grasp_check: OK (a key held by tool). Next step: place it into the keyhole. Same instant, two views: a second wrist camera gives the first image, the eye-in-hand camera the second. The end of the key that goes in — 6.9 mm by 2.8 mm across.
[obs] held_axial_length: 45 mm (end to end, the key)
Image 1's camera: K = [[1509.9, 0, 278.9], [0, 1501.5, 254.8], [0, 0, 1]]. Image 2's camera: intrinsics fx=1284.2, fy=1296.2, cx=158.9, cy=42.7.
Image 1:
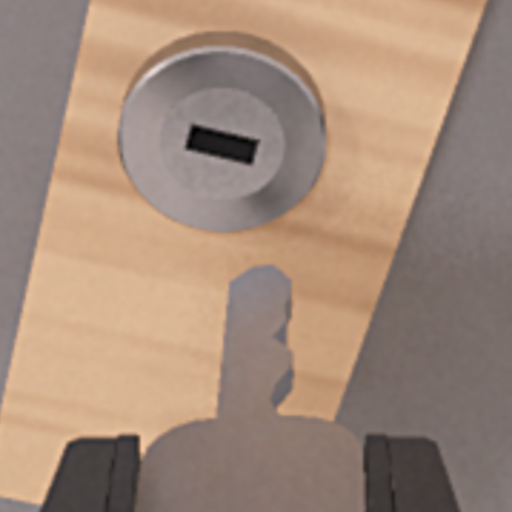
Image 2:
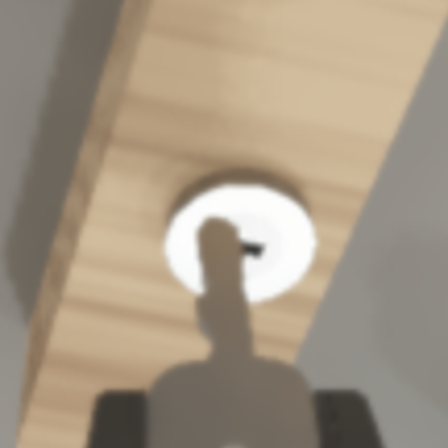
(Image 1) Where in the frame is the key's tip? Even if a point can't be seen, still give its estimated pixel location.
[265, 276]
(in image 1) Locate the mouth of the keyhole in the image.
[222, 144]
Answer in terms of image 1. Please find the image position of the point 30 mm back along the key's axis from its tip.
[254, 458]
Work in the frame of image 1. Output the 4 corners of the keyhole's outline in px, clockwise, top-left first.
[191, 123], [260, 139], [252, 165], [183, 149]
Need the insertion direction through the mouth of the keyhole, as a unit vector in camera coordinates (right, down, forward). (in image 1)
[0.01, -0.52, 0.86]
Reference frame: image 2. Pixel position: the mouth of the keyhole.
[240, 247]
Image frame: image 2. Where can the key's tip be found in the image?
[213, 221]
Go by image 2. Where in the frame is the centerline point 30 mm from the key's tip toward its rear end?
[228, 392]
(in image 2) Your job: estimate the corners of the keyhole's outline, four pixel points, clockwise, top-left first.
[219, 233], [267, 243], [261, 260], [213, 250]
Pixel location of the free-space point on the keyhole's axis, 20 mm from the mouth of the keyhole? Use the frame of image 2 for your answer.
[249, 348]
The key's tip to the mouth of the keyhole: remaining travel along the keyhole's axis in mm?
7.9 mm
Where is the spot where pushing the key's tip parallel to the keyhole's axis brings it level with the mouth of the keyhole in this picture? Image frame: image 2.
[210, 185]
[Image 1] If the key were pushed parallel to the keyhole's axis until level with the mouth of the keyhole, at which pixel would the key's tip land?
[266, 237]
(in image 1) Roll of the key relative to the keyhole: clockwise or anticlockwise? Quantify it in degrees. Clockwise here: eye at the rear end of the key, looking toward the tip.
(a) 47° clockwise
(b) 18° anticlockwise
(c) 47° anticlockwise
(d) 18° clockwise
b
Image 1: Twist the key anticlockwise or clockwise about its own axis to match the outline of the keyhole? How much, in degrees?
Clockwise, 18°
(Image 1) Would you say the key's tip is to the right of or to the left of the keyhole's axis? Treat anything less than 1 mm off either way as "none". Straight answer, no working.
Right
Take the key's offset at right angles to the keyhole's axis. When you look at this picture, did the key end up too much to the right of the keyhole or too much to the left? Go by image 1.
right
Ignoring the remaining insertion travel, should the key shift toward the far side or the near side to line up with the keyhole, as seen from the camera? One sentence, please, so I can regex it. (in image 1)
It should shift toward the near side.
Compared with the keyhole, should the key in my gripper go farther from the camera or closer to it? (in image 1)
It should go closer to the camera.
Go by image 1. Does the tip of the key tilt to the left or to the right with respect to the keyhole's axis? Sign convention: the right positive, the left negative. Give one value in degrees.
+1
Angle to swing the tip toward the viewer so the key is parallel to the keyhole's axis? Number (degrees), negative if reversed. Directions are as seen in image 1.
0
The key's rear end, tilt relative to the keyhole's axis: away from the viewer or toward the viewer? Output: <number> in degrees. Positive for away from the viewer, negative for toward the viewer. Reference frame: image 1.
0
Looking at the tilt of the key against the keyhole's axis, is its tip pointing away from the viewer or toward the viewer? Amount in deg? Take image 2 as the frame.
Toward, 1°
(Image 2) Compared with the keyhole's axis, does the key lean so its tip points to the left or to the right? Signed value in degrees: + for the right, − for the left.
-1
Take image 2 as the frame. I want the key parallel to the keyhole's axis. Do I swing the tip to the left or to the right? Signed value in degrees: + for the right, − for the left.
+1
